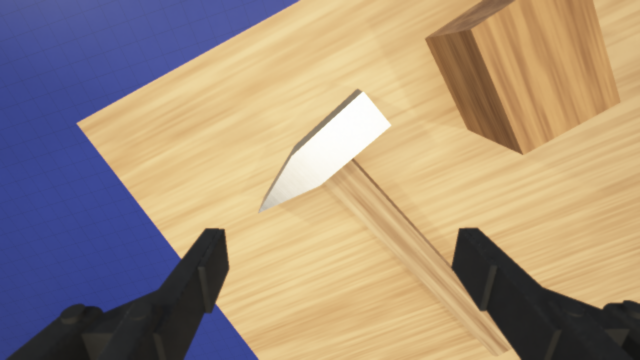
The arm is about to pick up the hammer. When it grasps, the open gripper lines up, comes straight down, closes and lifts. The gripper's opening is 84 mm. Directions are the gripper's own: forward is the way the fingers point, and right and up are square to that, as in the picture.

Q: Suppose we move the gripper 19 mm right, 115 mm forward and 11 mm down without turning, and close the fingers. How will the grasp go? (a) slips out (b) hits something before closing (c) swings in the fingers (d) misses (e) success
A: b

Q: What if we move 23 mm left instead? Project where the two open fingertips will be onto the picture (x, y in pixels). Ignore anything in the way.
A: (165, 249) and (393, 248)

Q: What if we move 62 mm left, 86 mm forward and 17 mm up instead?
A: (159, 144) and (298, 144)

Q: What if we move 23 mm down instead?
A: (234, 298) and (445, 296)

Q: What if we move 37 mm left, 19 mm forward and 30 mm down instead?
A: (163, 280) and (346, 279)
